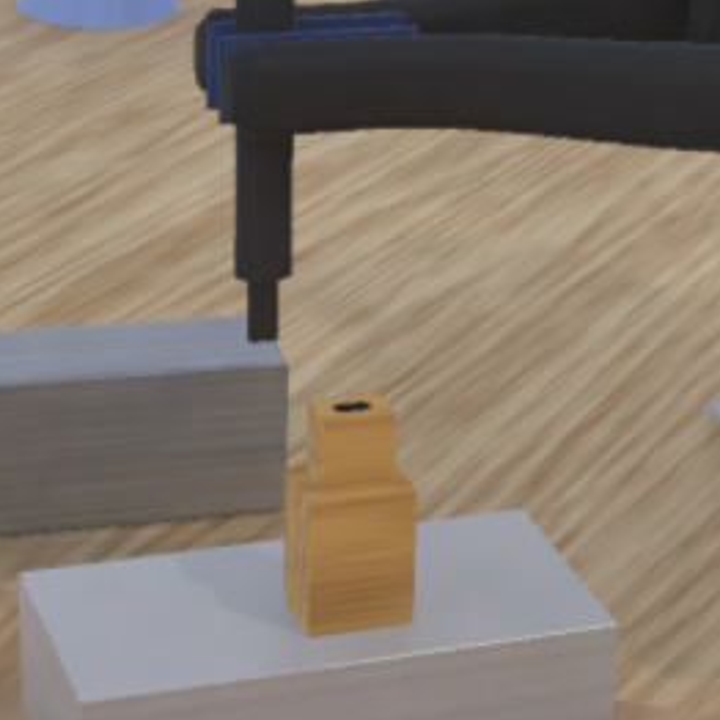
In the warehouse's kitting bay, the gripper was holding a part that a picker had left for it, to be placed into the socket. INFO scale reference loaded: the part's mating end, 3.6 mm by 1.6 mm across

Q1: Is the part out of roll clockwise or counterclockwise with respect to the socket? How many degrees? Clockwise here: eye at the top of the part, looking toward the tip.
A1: Can't tell exactly from this view: probably between 14° clockwise and 27° counterclockwise. A closer look or another angle would help.

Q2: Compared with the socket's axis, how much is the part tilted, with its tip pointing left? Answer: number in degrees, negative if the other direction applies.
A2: 0

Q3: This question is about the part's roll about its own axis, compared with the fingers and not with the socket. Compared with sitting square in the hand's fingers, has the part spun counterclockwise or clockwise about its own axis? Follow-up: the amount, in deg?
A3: Hard to tell from this view: probably between 33° clockwise and 8° counterclockwise. A closer look or another angle would help.

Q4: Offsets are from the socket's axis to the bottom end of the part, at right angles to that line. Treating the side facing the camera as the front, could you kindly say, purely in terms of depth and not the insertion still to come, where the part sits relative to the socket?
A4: Behind it

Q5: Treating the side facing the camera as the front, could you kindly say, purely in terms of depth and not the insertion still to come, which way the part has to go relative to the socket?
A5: Toward the front

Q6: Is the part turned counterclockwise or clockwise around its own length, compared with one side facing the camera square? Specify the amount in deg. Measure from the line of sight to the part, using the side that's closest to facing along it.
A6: Hard to tell from this view: probably between 18° clockwise and 23° counterclockwise. A closer look or another angle would help.

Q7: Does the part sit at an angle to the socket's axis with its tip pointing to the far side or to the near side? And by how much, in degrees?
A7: 0°

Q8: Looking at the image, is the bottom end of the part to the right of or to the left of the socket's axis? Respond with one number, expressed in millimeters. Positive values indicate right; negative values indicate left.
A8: -10
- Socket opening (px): [352, 406]
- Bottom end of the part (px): [262, 339]
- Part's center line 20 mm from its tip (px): [263, 173]
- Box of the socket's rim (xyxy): [334, 402, 370, 411]
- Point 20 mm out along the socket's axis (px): [355, 237]
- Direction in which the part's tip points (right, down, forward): [-0.08, 0.92, 0.37]

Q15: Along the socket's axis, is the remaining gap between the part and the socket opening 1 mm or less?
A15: No
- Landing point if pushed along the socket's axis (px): [262, 364]
